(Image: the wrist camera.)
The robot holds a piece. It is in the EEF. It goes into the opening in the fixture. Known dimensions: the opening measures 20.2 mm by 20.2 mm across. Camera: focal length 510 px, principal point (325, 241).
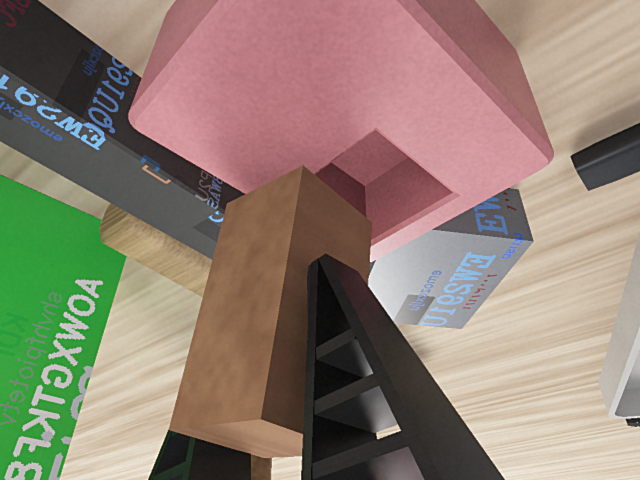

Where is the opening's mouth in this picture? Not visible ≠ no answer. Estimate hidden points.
(371, 196)

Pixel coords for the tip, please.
(299, 213)

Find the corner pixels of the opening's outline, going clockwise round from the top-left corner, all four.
(289, 196), (375, 132), (453, 195), (367, 245)

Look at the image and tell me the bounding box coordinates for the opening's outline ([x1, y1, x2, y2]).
[289, 132, 453, 245]

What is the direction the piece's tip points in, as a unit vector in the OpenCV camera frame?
[0.10, -0.84, 0.54]

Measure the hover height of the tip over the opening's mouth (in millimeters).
3 mm

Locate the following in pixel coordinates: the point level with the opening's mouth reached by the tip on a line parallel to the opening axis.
(300, 198)

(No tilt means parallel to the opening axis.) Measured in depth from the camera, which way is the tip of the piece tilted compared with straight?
Toward the camera

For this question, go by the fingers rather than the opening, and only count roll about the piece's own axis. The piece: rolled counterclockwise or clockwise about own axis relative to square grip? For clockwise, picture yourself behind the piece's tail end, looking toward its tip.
clockwise

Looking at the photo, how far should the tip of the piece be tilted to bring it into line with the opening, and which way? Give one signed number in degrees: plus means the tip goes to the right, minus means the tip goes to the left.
-5.3°

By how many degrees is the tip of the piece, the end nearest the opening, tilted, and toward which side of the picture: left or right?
5.3° to the right

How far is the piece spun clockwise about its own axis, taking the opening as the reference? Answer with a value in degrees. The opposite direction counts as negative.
6.3

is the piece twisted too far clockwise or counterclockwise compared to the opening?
clockwise

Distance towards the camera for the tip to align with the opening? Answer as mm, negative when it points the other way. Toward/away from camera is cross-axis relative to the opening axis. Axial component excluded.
1
